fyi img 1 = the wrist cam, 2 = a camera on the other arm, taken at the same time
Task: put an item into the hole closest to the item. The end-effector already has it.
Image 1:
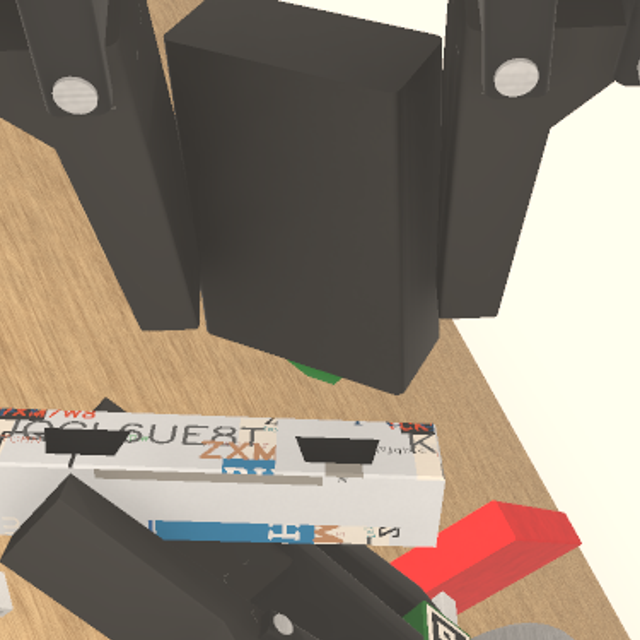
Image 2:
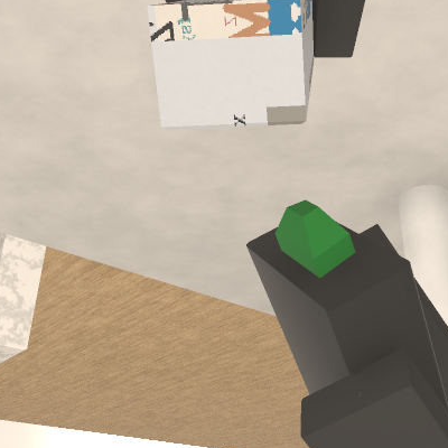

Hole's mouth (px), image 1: x=338, y=450
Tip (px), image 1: x=325, y=373
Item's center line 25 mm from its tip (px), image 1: x=316, y=252
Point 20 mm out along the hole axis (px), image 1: x=344, y=354
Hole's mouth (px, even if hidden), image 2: x=259, y=101
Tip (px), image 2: x=303, y=207
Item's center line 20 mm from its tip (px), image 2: x=336, y=302
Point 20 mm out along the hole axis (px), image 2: x=267, y=219
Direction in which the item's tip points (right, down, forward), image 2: [-0.32, -0.88, -0.36]
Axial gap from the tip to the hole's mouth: 19 mm
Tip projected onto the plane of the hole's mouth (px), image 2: x=297, y=96
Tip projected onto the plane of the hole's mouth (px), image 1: x=320, y=467
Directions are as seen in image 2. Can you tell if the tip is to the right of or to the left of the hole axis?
Right
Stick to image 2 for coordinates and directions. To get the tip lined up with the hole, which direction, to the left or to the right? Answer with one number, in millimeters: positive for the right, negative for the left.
-6
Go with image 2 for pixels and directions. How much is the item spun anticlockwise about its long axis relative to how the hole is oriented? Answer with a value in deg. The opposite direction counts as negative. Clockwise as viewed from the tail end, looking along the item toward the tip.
-28
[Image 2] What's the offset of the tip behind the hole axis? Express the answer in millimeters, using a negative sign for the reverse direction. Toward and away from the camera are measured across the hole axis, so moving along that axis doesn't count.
3
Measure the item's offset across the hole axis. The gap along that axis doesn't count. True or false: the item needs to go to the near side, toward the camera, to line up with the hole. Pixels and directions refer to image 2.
True
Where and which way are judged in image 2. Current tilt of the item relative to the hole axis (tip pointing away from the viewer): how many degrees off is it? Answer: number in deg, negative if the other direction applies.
-5
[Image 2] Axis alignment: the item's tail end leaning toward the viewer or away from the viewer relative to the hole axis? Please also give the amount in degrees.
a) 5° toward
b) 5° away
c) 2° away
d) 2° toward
b
